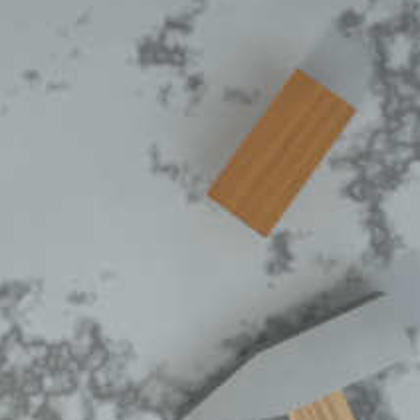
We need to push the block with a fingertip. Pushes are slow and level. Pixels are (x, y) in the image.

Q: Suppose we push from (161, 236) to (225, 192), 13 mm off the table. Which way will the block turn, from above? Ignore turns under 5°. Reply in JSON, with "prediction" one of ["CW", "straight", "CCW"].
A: {"prediction": "straight"}
